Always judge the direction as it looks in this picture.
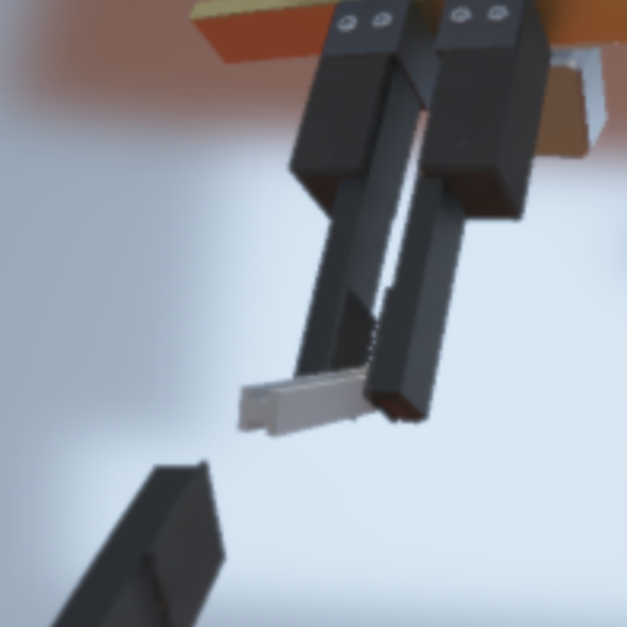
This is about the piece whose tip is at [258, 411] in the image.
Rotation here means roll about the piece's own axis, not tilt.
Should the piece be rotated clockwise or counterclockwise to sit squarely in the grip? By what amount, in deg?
Counterclockwise, 4°
